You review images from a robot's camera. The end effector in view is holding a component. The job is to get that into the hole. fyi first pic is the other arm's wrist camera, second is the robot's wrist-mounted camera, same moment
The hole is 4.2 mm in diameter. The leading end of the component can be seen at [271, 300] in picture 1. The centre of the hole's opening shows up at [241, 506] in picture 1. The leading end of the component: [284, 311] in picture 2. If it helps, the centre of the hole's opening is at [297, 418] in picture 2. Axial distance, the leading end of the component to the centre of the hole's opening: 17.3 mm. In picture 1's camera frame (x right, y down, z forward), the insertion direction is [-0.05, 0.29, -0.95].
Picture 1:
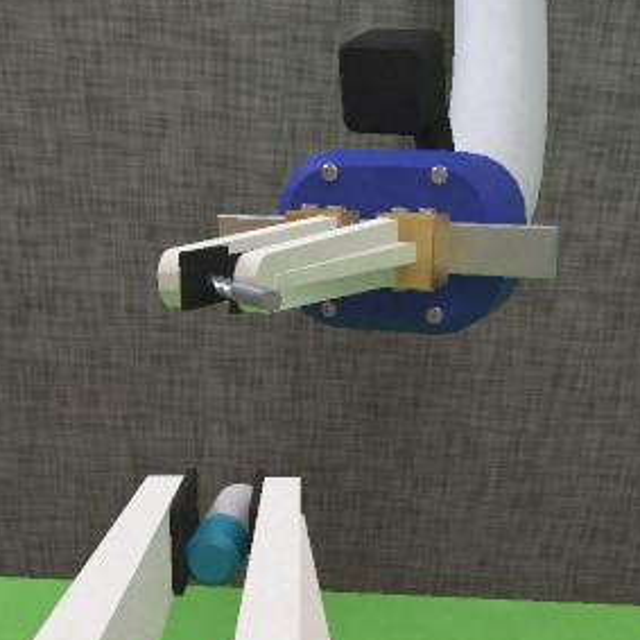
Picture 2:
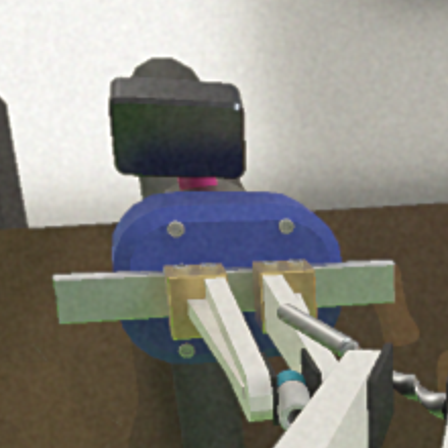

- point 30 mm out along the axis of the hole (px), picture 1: [269, 456]
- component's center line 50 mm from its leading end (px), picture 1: [216, 284]
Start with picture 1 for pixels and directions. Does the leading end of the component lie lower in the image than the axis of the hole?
no
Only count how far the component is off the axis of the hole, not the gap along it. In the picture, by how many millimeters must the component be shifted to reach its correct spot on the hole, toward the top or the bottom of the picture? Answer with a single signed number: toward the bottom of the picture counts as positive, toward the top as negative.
+29 mm
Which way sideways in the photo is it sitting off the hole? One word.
right
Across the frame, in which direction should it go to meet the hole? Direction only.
left
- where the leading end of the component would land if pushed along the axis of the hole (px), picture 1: [253, 312]
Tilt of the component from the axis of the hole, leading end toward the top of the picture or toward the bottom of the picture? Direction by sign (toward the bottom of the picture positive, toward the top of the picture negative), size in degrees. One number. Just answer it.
-2
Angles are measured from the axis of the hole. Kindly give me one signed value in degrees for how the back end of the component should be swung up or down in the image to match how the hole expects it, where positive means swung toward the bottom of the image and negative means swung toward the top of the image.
-2°
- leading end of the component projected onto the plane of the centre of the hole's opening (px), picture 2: [279, 290]
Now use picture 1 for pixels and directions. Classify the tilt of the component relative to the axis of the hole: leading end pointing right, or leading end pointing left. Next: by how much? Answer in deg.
right, 21°
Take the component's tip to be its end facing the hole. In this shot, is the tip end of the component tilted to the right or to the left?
It's tilted to the right.
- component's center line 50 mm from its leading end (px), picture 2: [426, 396]
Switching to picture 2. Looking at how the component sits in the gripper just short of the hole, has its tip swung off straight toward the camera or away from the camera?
Its tip has swung 6° toward the camera.
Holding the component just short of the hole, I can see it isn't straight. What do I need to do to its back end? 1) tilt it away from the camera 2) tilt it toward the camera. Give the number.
2
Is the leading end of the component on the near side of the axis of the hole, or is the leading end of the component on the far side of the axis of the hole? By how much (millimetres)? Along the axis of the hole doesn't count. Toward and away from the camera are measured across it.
near side, 29 mm
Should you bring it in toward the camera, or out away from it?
Out away from it
